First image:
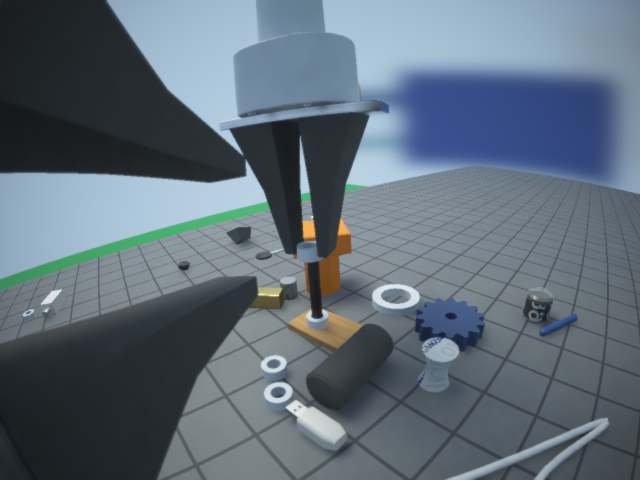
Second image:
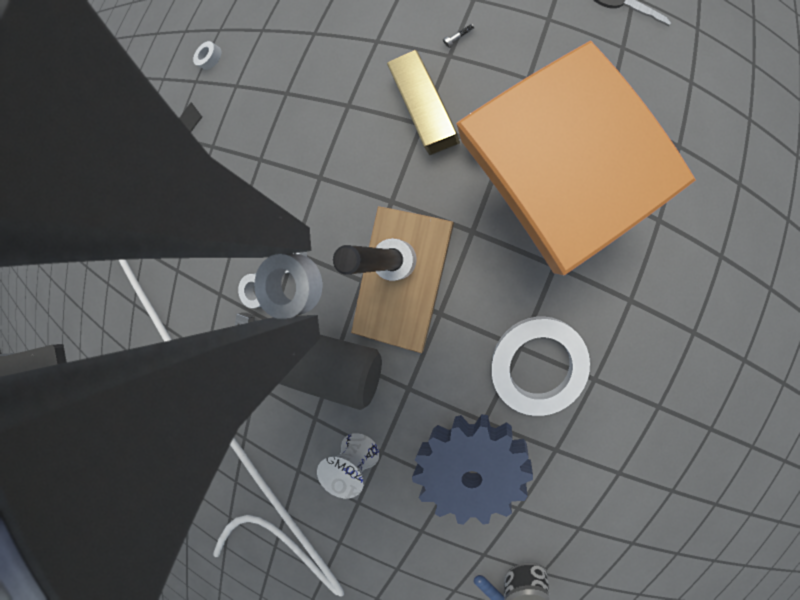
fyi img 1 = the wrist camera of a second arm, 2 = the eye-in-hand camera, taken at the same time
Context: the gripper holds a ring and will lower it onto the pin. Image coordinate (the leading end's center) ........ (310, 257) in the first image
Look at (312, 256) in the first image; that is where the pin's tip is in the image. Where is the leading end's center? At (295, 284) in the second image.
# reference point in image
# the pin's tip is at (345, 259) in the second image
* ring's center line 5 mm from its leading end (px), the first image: (310, 250)
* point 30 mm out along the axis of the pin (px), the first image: (309, 215)
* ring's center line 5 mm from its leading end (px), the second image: (286, 285)
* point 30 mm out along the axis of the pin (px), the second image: (291, 260)
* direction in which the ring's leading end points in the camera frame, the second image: [0.24, -0.12, 0.96]
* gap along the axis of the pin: 6 mm
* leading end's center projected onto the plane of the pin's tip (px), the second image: (305, 282)
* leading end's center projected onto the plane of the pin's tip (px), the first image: (311, 265)
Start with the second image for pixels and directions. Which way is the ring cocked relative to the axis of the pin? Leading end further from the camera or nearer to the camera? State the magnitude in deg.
0°
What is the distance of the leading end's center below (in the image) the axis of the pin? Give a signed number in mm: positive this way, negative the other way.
6
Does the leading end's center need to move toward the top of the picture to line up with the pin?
yes
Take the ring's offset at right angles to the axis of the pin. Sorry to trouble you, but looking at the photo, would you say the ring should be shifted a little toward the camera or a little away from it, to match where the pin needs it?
toward
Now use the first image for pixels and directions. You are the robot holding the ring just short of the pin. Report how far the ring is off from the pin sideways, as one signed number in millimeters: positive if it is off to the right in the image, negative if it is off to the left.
-1 mm
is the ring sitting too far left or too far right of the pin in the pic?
too far left
